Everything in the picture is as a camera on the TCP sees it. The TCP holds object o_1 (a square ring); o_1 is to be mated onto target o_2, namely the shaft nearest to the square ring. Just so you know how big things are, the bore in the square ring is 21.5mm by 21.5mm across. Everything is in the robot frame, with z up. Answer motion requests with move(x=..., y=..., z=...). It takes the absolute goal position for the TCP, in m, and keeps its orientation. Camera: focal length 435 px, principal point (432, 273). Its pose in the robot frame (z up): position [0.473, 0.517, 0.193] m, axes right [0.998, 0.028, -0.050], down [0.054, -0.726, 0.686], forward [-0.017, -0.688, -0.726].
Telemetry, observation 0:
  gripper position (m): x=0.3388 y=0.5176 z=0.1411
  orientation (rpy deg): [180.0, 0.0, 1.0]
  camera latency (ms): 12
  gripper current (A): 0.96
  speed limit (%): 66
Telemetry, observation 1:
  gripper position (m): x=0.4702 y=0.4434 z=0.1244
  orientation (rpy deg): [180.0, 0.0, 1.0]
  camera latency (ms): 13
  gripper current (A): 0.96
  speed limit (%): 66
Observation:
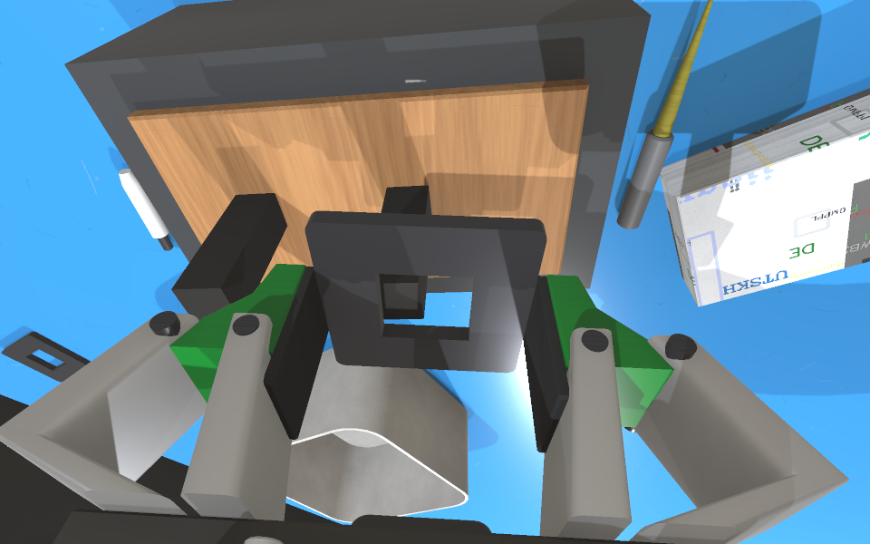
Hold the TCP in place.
move(x=0.4702, y=0.4434, z=0.1244)

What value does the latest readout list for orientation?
[180.0, 0.0, 1.0]

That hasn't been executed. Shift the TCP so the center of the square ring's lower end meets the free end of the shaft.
move(x=0.4623, y=0.4376, z=0.1215)

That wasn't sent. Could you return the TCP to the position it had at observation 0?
move(x=0.3388, y=0.5176, z=0.1411)
